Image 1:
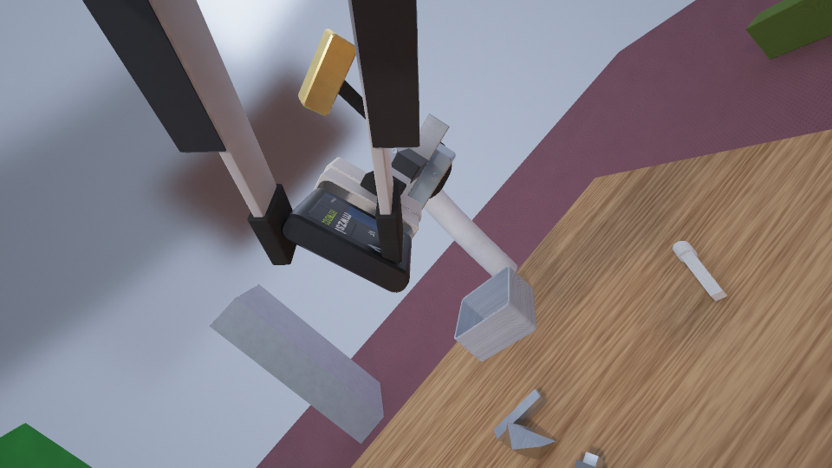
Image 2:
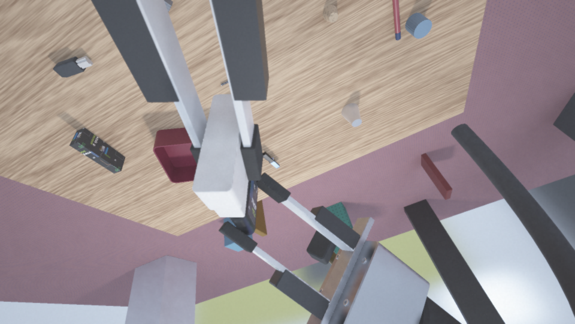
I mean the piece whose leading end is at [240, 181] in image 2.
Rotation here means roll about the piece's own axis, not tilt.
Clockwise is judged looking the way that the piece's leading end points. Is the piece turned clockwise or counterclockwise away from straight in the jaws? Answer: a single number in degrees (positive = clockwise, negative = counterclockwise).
32
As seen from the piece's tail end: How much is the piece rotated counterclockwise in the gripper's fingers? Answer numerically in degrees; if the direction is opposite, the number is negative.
-32
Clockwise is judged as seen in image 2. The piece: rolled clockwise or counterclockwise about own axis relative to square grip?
Counterclockwise
